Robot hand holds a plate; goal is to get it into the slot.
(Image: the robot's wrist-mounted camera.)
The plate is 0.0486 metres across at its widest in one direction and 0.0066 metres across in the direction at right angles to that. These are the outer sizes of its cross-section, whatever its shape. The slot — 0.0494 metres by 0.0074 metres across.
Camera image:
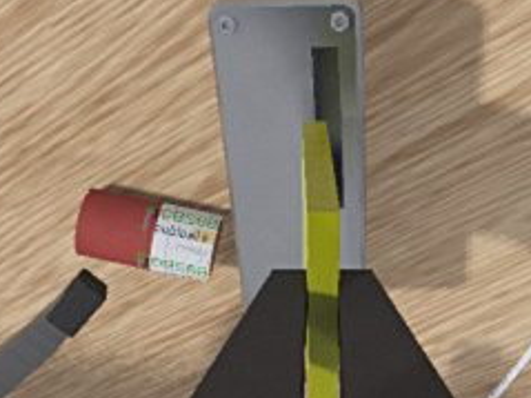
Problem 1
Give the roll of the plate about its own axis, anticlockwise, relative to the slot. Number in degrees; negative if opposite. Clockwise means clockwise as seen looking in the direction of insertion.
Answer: -2
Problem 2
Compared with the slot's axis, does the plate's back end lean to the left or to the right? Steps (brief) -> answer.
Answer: Leading end at [314, 205]
50 mm back along its center line: [321, 290]
If it were straight, that would be at [301, 312]
The difference has a component of 16.9 px to the right
At about 4.38 px/mm, that's 16.9 / 4.38 = 3.9 mm
Its back end leans asin(3.9 / 50) = 4° that way, so its leading end points to the left
Answer: Right
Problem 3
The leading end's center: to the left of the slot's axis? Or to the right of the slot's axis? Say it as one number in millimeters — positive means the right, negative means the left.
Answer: -1.6
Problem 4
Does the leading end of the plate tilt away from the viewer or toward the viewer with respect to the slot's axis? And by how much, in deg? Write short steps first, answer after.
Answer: If it were straight, the plate would be seen about 30° from end-on
It's seen about 23° from end-on
Its back end leans 30 - 23 = 7° toward the viewer, so its leading end points away from the viewer
Answer: 7 degrees away
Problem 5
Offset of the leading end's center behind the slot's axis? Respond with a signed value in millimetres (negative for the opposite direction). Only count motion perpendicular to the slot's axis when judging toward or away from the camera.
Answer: +16.0
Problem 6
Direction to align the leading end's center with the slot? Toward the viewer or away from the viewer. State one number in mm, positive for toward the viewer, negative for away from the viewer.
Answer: +16.0
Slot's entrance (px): [328, 132]
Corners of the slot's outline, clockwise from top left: [311, 48], [338, 47], [343, 207], [319, 208]
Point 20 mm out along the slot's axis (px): [325, 164]
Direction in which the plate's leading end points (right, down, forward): [-0.04, -0.45, 0.89]
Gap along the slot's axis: 14.1 mm
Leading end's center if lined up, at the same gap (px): [326, 154]
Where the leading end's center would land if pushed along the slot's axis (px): [317, 181]
